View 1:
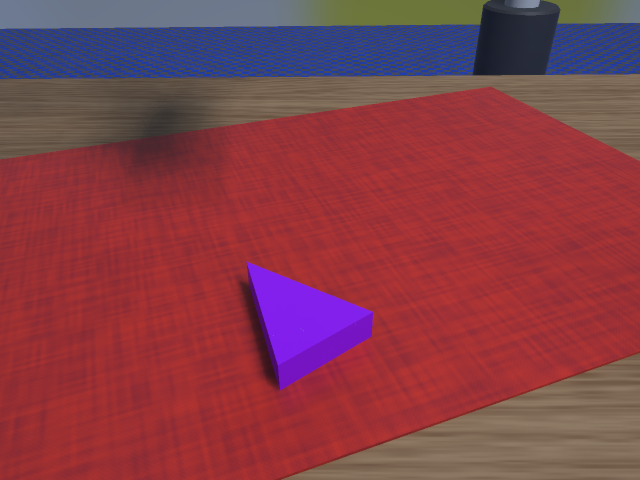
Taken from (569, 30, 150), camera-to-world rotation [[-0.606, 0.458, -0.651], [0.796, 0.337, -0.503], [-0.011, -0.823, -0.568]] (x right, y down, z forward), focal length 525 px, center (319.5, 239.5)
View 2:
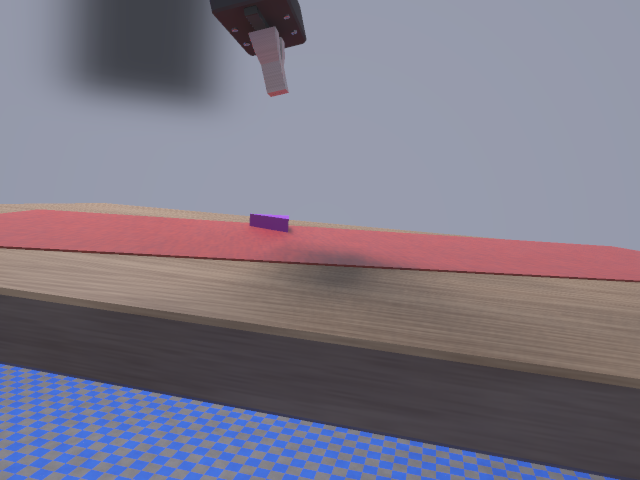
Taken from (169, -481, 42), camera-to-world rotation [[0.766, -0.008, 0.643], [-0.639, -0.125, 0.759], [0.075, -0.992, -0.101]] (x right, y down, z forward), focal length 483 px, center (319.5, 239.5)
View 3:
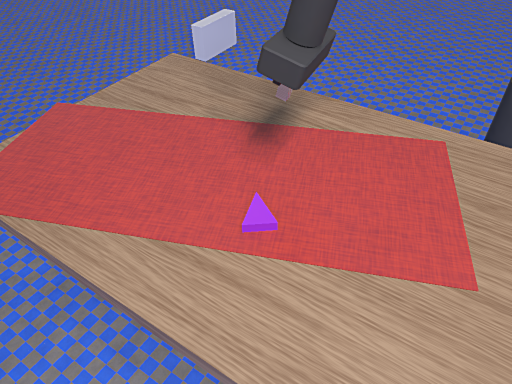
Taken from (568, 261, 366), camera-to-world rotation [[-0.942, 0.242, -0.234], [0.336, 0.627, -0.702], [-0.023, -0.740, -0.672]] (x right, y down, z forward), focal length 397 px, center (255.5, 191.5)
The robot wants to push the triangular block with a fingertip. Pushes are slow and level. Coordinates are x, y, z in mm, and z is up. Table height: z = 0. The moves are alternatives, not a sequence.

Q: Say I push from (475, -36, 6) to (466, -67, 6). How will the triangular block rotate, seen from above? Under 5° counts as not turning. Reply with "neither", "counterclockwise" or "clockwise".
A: clockwise

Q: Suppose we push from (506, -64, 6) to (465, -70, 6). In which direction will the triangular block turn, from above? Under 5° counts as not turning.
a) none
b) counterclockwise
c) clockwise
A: b

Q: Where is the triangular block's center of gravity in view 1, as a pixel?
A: (298, 321)

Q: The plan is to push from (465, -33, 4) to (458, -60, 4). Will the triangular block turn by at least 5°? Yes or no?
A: No

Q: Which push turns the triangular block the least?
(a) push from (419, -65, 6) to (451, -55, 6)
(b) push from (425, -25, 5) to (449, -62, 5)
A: (b)

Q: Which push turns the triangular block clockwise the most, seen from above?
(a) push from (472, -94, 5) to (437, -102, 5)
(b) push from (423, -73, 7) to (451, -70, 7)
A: (a)

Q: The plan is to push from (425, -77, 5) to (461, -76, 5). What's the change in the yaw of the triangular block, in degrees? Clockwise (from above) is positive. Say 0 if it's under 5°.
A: -35

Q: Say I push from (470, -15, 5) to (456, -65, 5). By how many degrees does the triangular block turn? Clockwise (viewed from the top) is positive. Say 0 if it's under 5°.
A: 0
